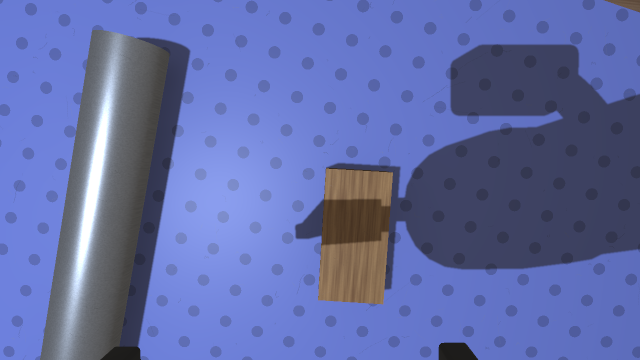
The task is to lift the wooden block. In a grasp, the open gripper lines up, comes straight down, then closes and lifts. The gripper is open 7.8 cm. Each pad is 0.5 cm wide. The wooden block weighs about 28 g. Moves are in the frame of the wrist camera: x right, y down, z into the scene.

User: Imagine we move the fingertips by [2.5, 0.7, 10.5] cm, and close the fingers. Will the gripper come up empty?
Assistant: No.

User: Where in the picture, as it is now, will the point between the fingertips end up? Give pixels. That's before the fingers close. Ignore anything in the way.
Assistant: [349, 275]
